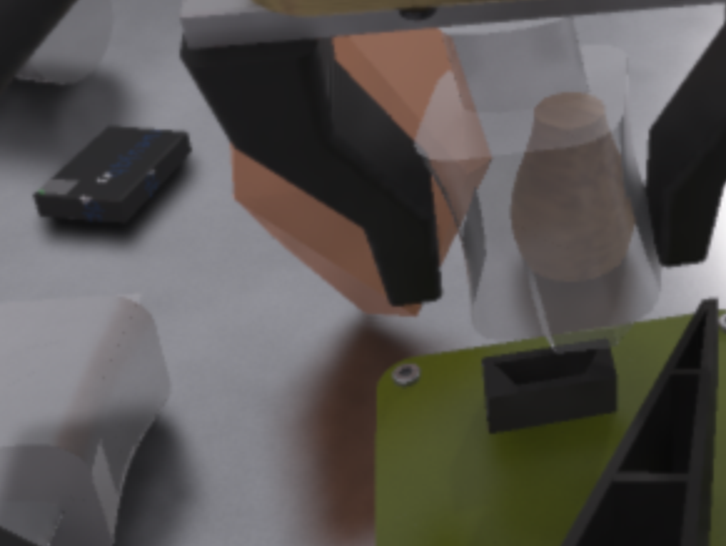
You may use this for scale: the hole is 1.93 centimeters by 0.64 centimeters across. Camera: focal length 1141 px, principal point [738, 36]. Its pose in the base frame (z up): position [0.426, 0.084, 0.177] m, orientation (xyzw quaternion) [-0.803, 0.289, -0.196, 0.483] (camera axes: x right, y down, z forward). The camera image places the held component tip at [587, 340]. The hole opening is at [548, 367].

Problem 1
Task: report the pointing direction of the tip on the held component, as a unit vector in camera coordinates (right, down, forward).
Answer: [0.12, 0.86, 0.49]

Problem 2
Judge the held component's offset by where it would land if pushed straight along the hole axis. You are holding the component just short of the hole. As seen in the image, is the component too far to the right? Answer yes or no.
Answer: Yes

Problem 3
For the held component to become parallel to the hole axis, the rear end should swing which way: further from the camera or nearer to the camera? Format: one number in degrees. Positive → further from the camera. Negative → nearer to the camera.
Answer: 0.9

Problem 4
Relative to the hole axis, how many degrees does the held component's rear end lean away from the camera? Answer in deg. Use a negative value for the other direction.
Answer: -0.9

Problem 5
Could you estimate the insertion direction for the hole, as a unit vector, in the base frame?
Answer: [0.00, 0.00, -1.00]

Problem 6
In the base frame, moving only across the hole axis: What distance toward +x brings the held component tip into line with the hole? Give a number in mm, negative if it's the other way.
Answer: -8

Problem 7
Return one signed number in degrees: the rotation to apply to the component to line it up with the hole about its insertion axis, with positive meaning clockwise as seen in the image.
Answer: -13.9

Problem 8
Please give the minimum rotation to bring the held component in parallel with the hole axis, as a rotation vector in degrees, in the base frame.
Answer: [4, 8, 0]

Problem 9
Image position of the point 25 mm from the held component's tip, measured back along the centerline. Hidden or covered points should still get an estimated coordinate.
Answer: [560, 234]

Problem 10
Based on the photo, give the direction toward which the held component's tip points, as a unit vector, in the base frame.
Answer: [0.15, -0.07, -0.99]

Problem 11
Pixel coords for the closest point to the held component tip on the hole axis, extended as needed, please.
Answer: [548, 357]

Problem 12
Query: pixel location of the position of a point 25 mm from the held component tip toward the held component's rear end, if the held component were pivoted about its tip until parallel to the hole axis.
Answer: [584, 229]

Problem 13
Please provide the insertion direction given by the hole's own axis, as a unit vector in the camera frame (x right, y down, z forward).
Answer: [-0.03, 0.89, 0.46]

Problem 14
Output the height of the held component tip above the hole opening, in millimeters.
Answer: 2

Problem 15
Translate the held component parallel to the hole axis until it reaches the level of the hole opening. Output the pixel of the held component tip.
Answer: [588, 349]

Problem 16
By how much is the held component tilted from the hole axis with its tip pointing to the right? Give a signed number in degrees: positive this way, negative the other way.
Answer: 9.3

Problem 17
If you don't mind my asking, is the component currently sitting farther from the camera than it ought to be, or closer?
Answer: farther
